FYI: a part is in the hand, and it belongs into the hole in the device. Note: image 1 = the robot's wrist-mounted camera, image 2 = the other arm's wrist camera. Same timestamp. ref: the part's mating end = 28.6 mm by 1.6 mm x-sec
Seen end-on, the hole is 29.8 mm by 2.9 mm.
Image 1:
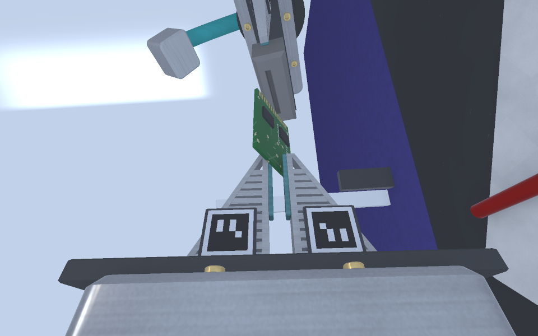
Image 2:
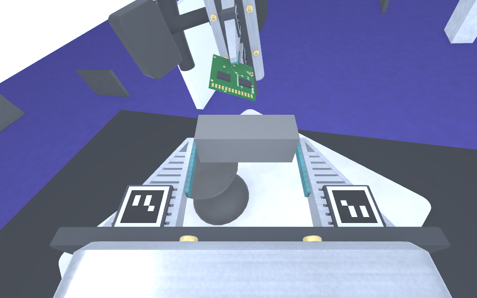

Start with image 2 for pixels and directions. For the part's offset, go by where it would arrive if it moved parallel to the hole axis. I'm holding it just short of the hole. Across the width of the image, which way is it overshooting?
To the left.

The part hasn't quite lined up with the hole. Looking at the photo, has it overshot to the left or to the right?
It has overshot to the left.

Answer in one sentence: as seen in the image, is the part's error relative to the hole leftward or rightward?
Its error is leftward.
